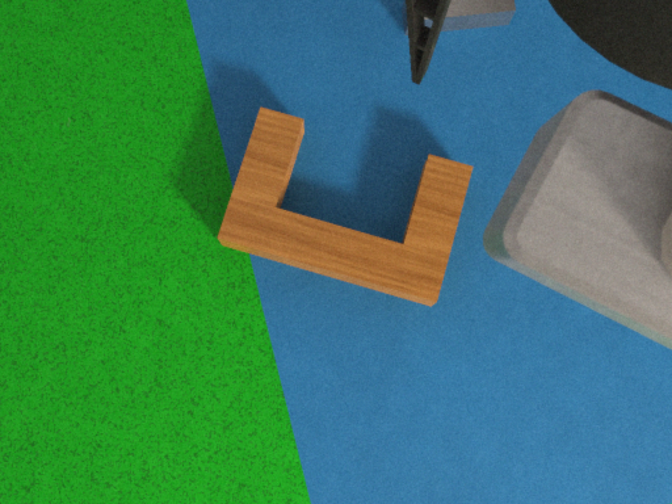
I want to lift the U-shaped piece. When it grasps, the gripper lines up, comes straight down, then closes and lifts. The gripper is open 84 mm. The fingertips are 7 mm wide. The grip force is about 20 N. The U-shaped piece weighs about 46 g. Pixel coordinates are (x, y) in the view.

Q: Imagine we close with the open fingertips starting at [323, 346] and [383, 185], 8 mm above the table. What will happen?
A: It's held firmly, and lifts cleanly.
